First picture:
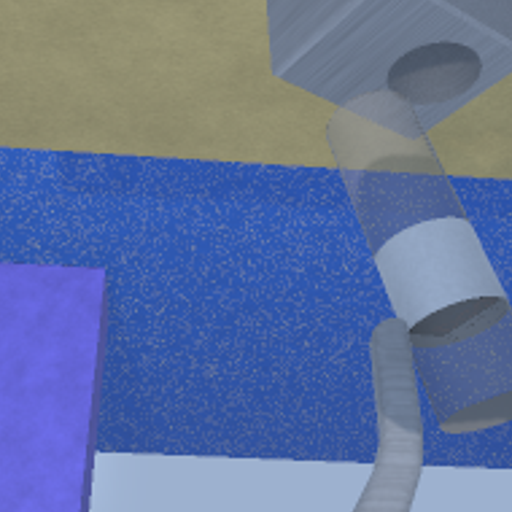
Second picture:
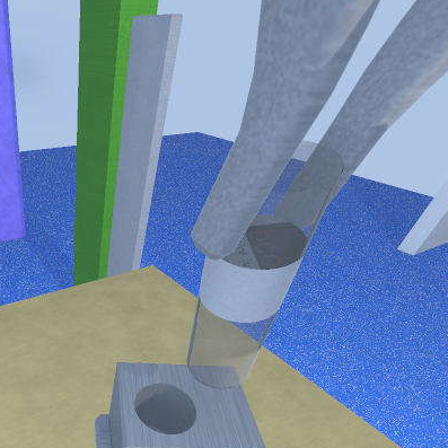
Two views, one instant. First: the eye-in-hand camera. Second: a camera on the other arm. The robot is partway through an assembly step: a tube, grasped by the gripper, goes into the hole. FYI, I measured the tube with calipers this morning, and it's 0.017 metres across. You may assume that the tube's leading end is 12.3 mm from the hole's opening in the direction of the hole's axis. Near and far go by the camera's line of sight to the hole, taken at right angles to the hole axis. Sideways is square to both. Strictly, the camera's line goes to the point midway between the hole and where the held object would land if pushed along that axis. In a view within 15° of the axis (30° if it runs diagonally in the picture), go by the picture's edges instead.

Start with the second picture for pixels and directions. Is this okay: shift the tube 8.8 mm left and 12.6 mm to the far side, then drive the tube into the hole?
No. That move goes the wrong way. Tilt the tube's rear end 5° right and 11° to the far side, pivoting on its tip. Move the tube 8.8 mm left and 12.6 mm to the near side. Then push it straight in.

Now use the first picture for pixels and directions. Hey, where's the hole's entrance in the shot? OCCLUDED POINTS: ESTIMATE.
(433, 74)

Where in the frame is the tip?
(367, 117)

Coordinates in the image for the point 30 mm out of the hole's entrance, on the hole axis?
(462, 200)

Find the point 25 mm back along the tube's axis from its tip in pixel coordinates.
(415, 227)

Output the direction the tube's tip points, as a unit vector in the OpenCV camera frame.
[-0.22, -0.78, 0.58]

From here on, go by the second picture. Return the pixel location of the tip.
(216, 365)

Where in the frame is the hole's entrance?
(165, 407)

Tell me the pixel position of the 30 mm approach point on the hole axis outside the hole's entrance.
(190, 336)

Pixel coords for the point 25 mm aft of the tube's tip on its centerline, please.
(235, 305)

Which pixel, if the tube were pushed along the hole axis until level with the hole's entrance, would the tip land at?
(204, 390)

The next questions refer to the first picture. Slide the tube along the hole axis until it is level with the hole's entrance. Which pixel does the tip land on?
(359, 69)
